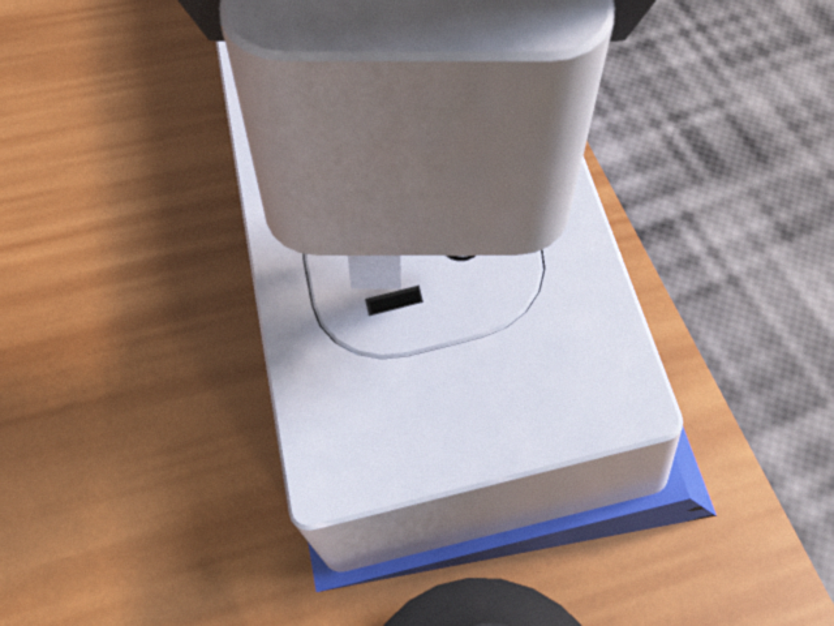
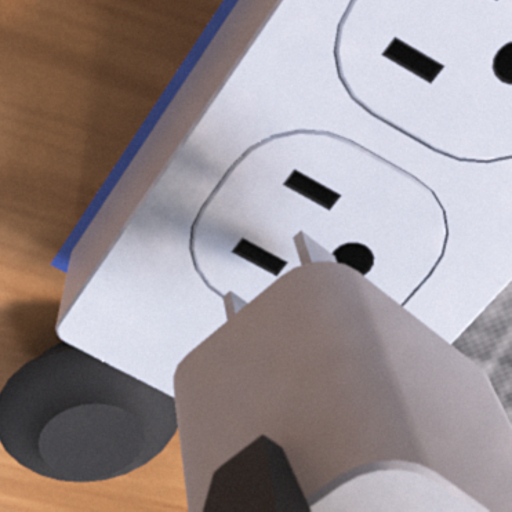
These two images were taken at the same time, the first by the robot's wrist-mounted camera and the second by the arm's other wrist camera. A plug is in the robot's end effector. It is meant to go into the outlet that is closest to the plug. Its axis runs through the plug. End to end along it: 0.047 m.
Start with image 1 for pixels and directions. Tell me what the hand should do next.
Swing the plug's back end 7° left, pivoting on its tip. Roll it 12° counterclockwise, as seen from its back end. Shift the plug 3.9 mm away from the camera. Then push it straight in.
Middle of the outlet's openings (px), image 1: [420, 253]
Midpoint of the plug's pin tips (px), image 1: [416, 243]
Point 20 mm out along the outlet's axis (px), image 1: [400, 166]
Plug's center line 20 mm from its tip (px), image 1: [416, 143]
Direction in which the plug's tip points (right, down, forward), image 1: [0.00, 0.50, 0.87]
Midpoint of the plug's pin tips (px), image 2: [303, 295]
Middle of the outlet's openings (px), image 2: [316, 241]
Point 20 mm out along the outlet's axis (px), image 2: [332, 325]
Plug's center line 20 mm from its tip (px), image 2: [335, 400]
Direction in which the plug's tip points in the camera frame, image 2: [0.00, -0.53, 0.85]
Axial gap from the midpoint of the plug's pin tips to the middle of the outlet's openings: 8.6 mm
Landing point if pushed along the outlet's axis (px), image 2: [298, 260]
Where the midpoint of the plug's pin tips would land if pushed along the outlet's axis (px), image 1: [425, 277]
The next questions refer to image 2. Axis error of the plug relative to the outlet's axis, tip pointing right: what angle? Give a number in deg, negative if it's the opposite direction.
-5
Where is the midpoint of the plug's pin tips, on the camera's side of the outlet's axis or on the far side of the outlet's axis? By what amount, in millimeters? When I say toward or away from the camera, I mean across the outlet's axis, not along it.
2.7 mm to the far side
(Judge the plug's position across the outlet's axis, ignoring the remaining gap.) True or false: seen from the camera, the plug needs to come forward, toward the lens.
True
